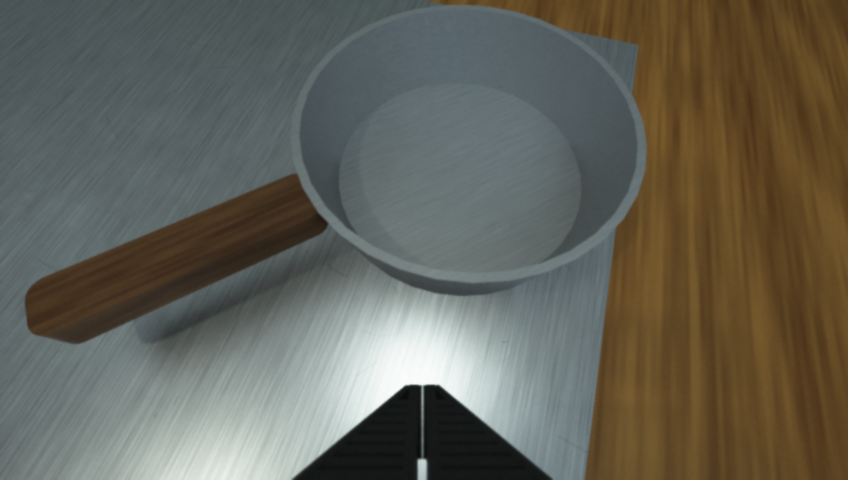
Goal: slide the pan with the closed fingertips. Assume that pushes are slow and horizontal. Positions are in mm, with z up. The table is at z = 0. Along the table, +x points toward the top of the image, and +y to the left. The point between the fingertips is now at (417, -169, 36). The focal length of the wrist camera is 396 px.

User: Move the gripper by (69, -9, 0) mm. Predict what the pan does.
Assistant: It slides along with almost no turn.
